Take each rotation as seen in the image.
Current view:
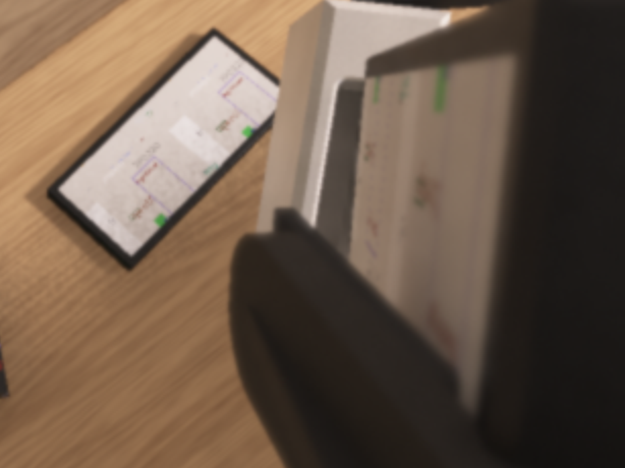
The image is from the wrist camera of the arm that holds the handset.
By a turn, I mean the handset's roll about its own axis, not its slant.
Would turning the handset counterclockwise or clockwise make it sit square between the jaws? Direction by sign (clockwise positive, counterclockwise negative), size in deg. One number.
-5

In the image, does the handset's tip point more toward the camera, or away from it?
away
